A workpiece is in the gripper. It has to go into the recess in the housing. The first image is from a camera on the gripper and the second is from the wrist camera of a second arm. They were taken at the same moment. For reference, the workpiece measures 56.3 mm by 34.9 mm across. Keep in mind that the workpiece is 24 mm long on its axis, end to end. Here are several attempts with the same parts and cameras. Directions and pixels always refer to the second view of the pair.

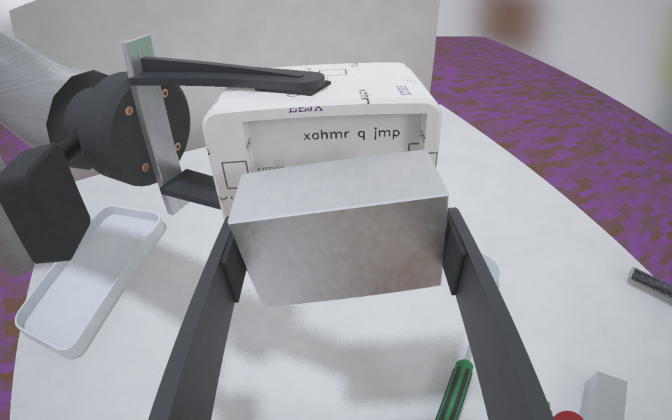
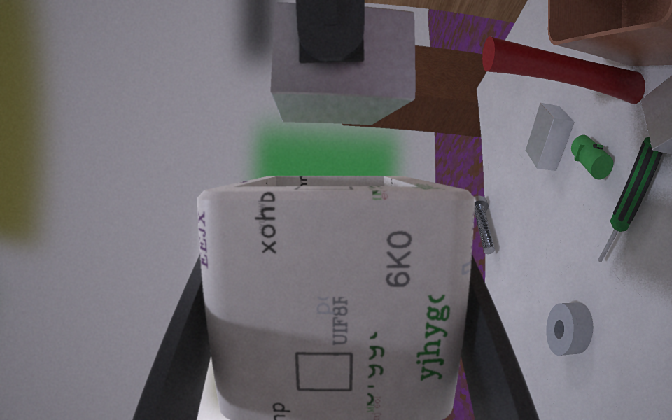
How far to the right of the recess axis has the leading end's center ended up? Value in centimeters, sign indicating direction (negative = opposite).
+0.17
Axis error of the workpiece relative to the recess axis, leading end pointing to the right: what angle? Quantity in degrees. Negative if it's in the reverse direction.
-1
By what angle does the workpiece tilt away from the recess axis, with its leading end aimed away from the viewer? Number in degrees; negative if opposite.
-1
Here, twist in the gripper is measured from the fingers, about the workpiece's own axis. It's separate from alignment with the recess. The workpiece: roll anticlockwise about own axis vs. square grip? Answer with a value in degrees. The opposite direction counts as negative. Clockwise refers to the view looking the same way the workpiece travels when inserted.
+5
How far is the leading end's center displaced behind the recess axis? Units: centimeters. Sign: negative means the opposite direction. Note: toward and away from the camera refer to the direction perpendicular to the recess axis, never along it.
+0.05

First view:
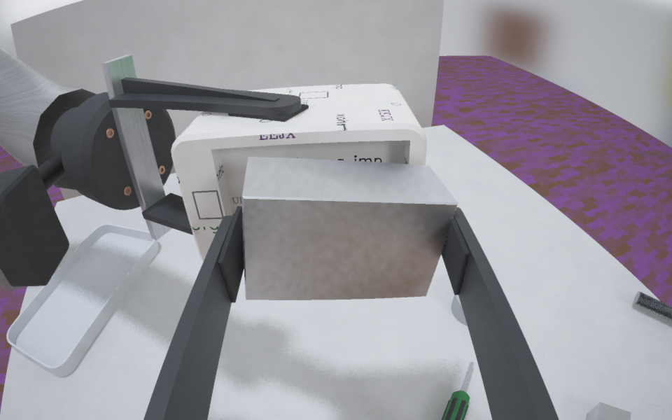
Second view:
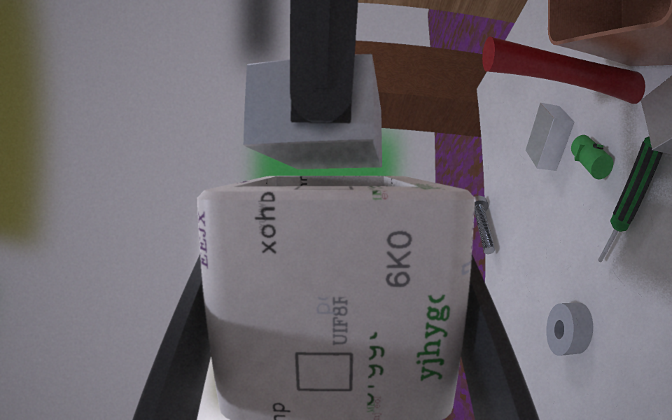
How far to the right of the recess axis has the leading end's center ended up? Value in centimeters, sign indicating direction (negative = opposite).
-0.07
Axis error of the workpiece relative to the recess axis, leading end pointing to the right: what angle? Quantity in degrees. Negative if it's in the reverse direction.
0
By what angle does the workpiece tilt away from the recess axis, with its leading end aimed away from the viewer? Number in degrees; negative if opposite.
-8
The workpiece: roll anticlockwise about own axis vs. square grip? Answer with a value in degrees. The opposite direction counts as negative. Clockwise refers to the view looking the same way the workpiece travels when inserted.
-9
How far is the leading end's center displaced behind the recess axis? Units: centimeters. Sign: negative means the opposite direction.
+0.77

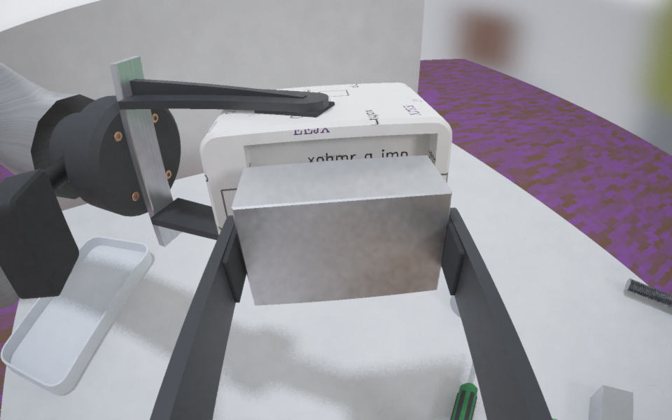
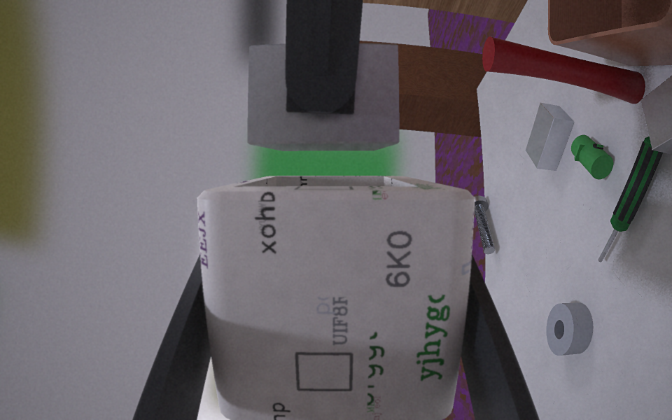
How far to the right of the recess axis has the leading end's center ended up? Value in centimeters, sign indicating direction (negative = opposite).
-0.07
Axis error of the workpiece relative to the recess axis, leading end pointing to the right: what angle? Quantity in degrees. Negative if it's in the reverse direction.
0
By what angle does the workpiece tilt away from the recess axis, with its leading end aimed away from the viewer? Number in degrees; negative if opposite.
0
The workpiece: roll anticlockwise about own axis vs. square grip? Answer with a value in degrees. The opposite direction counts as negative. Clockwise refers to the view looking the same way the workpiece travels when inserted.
0
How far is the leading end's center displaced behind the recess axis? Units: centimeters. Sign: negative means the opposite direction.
-0.27
